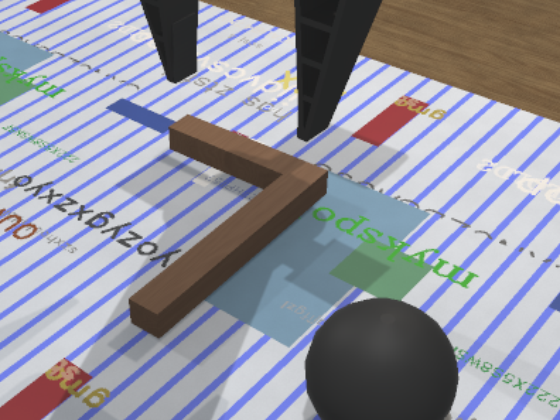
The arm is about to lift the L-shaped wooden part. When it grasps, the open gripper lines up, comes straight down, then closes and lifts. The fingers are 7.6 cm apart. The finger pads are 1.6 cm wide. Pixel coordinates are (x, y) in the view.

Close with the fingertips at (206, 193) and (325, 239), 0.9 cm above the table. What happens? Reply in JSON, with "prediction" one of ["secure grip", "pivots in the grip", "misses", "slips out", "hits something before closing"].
{"prediction": "secure grip"}
